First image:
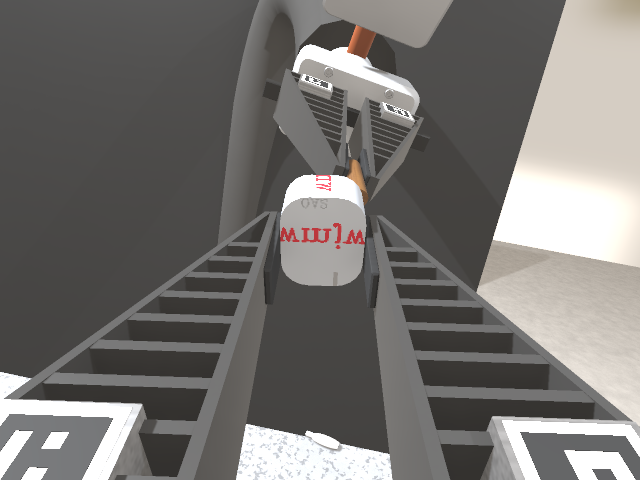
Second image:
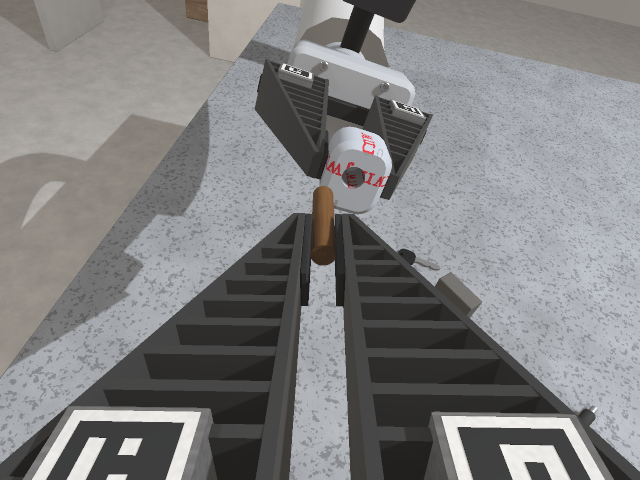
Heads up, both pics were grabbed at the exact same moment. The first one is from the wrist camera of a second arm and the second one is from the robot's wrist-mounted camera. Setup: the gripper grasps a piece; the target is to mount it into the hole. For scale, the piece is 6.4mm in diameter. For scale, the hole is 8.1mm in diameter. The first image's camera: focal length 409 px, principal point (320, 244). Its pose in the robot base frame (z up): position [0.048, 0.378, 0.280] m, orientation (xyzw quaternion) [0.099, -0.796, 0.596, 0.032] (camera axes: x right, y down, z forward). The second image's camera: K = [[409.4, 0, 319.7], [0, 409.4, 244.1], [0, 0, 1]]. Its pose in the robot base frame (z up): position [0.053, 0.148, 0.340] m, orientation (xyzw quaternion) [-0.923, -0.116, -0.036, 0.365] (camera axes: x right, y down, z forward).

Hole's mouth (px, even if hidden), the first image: (327, 211)
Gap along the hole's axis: 14.8 mm
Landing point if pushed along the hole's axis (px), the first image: (361, 219)
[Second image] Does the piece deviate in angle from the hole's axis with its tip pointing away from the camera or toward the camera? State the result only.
Toward
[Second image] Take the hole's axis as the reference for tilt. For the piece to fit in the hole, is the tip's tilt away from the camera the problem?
No
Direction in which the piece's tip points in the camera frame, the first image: [0.00, 0.49, -0.87]
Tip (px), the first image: (358, 198)
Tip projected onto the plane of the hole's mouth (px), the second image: (323, 175)
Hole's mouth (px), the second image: (353, 177)
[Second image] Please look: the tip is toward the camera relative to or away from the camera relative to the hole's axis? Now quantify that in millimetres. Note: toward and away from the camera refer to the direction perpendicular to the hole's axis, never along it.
1.6 mm toward
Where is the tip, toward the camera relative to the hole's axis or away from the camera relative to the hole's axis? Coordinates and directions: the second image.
Toward
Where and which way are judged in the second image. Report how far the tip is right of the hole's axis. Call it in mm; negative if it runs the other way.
-10.2
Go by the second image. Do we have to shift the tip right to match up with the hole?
Yes
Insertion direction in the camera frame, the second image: [0.01, -0.54, 0.84]
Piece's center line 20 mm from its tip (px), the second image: (323, 230)
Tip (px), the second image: (323, 195)
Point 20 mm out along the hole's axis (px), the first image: (327, 184)
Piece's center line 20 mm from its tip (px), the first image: (354, 177)
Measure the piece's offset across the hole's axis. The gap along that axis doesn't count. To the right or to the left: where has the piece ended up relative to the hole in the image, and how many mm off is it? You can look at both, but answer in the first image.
To the right, 9.7 mm
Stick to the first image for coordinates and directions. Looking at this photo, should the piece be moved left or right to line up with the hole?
It should be moved left.
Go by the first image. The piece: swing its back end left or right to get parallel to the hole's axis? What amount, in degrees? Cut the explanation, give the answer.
1.2° right
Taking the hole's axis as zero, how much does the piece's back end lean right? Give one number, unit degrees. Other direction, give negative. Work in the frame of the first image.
-1.2
